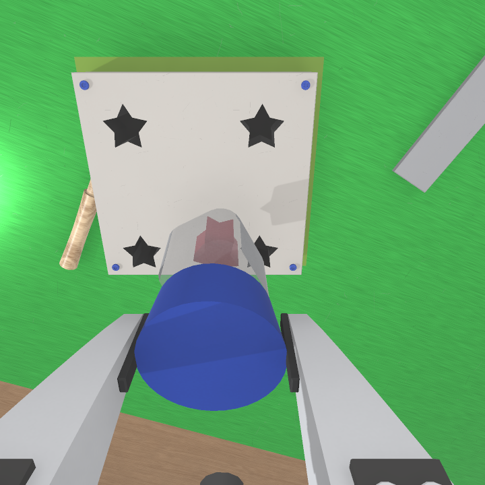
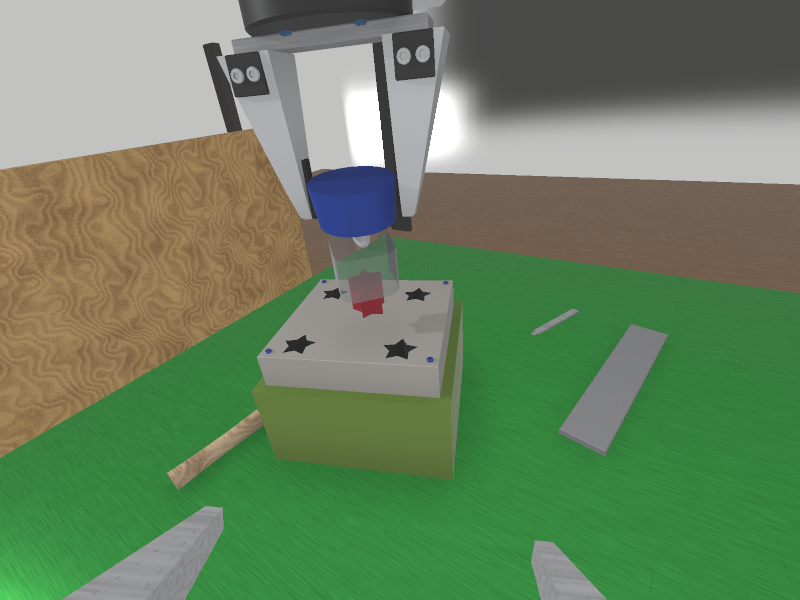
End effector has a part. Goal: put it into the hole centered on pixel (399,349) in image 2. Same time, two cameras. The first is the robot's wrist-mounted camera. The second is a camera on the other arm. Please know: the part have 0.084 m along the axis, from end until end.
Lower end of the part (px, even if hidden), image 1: [218, 232]
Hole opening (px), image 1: [259, 253]
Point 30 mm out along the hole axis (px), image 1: [261, 280]
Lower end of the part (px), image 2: [370, 308]
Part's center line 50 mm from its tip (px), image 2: [360, 238]
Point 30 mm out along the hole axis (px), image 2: [394, 307]
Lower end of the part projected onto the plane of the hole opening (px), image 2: [373, 329]
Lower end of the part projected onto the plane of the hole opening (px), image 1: [219, 220]
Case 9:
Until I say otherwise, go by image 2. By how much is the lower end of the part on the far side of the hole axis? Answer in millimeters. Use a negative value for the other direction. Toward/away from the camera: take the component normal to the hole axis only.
26.2
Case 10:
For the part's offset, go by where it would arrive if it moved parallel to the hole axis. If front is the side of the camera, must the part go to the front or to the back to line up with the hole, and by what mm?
To the front, 26.2 mm.
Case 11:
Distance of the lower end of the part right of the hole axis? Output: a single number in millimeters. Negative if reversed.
-15.0
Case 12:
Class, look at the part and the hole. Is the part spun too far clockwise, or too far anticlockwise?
anticlockwise
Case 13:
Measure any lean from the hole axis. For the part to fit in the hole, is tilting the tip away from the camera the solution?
No
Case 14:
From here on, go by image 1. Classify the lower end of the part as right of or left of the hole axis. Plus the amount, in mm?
Left, 22.5 mm
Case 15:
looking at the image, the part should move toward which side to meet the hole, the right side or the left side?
the right side
